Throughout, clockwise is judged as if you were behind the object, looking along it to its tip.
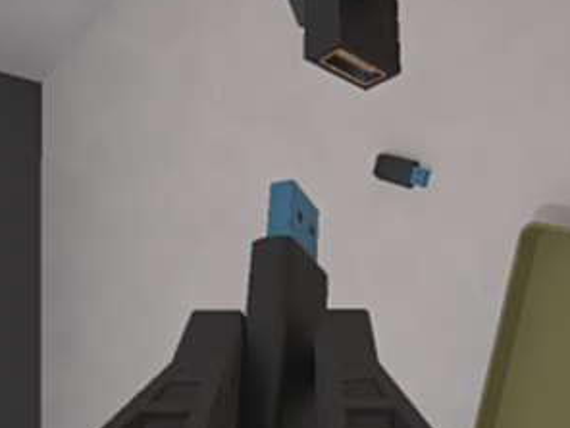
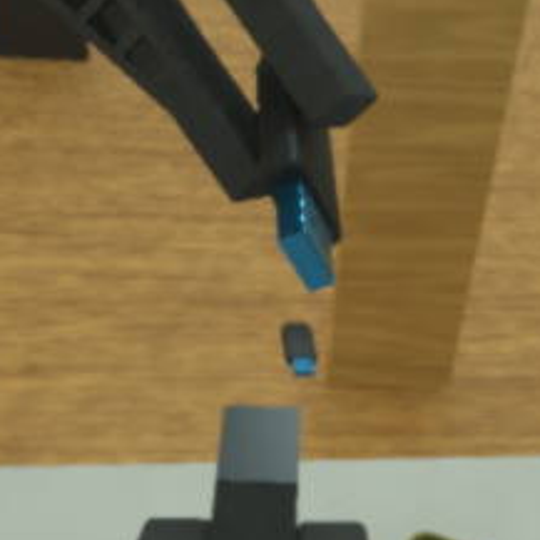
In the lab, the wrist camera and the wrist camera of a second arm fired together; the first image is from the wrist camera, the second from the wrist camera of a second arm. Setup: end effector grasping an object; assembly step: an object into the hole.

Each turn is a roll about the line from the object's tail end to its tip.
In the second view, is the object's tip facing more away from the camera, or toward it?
toward
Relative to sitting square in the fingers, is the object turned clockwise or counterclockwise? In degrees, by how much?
22° counterclockwise
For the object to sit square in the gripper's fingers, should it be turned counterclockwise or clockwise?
clockwise
